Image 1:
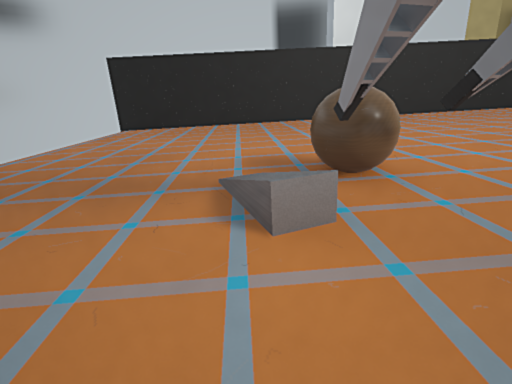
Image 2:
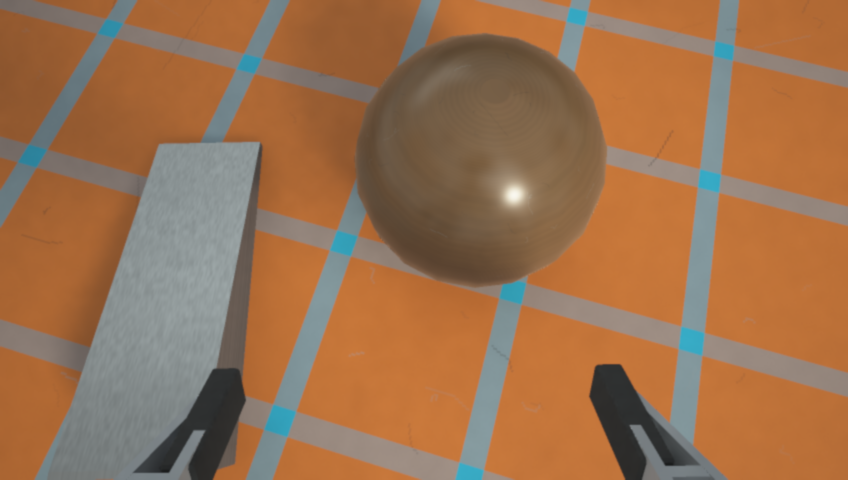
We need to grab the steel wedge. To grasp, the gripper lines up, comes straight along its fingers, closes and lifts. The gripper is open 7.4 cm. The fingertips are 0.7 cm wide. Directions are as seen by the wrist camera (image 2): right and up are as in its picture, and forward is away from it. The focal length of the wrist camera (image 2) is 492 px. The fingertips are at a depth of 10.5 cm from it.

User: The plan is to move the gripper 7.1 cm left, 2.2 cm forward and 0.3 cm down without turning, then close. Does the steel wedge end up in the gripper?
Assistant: No

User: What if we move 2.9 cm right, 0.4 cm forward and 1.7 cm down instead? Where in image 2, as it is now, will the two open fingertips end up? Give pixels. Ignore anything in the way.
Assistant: [382, 457] and [716, 453]

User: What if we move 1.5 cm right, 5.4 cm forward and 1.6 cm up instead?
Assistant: [350, 284] and [579, 282]

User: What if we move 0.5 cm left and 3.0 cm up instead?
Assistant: [222, 244] and [569, 241]

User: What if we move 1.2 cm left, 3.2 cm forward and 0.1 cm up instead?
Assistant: [244, 347] and [510, 345]

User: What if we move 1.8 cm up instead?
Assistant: [243, 299] and [591, 296]

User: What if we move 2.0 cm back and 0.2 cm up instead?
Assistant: [200, 407] and [630, 402]
